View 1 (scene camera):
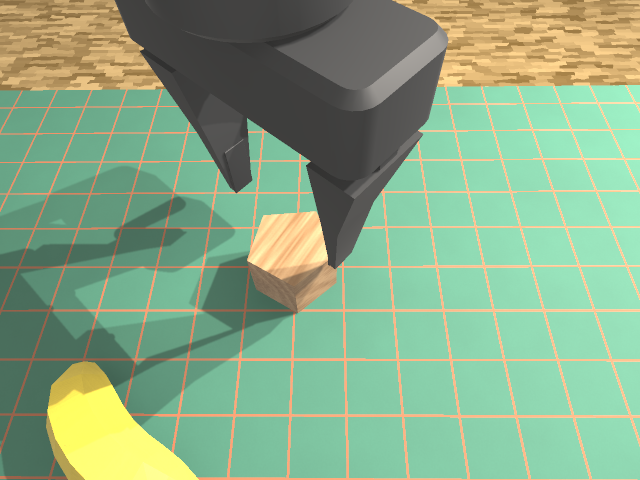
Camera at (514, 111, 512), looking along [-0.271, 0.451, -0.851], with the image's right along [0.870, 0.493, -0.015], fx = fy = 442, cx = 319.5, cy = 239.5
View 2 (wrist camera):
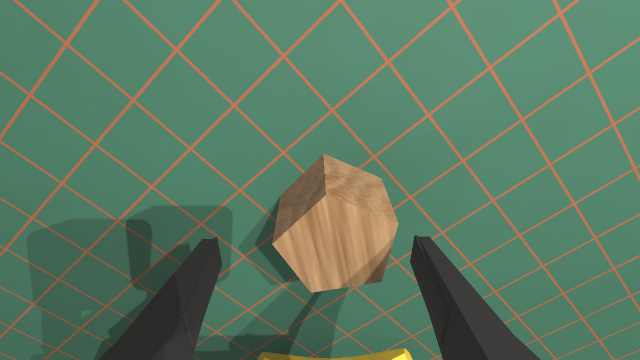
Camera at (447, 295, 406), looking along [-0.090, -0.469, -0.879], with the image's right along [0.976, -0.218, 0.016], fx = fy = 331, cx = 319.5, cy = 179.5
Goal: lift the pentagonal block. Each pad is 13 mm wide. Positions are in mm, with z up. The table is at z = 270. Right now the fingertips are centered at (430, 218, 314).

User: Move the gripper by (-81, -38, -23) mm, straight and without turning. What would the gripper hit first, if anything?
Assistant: The pentagonal block
